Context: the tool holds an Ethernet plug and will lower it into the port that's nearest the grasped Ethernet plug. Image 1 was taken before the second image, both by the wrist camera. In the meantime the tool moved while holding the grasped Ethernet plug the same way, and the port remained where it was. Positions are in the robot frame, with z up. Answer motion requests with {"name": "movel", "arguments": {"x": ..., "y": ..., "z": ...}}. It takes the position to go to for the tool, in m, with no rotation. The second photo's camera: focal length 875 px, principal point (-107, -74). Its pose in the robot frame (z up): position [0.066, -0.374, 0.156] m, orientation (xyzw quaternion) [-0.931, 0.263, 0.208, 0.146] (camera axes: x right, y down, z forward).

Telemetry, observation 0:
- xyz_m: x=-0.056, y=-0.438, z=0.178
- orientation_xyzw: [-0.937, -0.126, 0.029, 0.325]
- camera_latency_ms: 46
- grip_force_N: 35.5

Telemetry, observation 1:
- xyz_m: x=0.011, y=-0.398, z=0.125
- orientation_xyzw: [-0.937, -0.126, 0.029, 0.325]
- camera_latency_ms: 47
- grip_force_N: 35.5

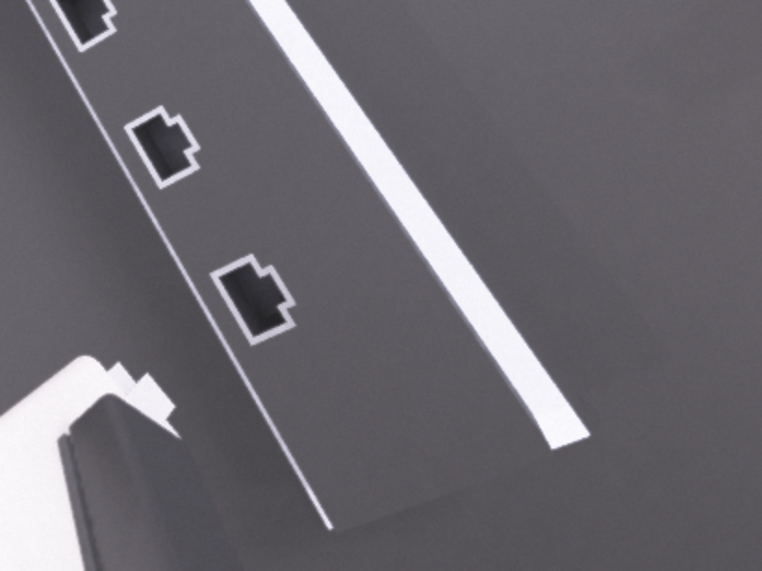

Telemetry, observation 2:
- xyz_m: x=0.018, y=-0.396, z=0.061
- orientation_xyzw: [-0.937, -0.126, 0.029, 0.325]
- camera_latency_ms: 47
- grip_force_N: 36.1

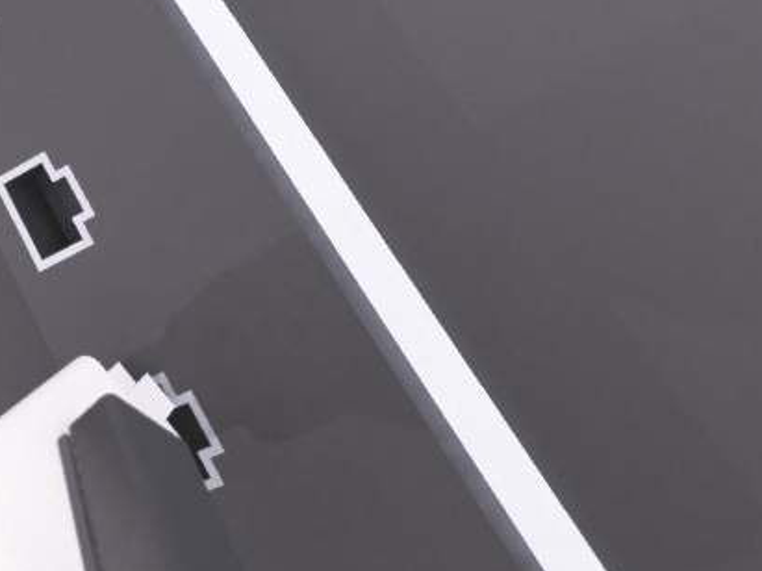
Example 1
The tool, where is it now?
x=0.018, y=-0.396, z=0.061
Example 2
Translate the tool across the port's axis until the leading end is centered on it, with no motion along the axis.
{"name": "movel", "arguments": {"x": 0.020, "y": -0.400, "z": 0.061}}
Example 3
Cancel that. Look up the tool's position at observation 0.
x=-0.056, y=-0.438, z=0.178
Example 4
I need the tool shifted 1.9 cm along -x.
{"name": "movel", "arguments": {"x": -0.001, "y": -0.396, "z": 0.061}}
